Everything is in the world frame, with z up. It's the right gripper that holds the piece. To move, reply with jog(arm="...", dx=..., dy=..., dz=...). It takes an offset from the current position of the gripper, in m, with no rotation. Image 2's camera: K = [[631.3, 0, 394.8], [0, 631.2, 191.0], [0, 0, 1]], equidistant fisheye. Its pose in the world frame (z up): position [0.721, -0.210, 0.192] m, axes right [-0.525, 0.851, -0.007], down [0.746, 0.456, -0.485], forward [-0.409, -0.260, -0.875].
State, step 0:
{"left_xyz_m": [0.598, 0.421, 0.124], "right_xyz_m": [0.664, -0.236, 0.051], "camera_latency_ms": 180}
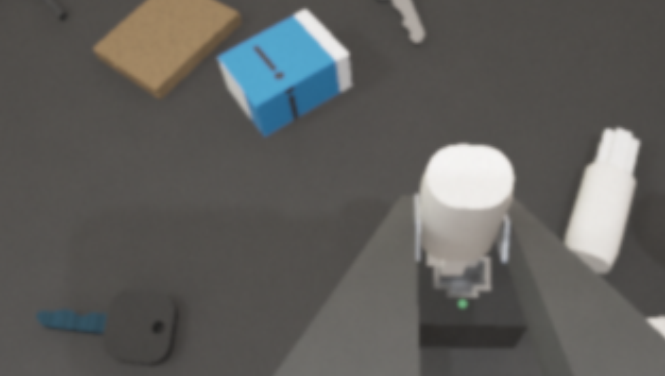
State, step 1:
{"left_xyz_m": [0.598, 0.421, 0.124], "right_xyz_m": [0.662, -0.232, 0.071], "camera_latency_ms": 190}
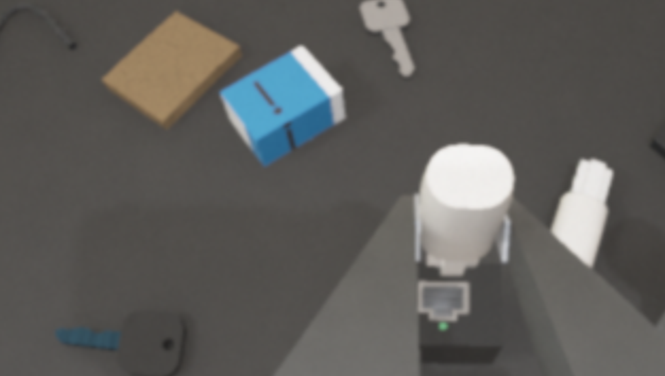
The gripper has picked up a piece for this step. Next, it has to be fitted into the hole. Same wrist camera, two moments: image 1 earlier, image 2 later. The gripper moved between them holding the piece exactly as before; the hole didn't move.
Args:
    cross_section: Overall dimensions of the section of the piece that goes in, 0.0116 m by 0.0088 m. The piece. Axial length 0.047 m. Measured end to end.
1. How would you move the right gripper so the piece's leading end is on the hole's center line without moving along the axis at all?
jog(arm="right", dx=0.000, dy=0.000, dz=0.000)
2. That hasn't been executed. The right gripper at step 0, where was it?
[0.664, -0.236, 0.051]
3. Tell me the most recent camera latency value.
190 ms
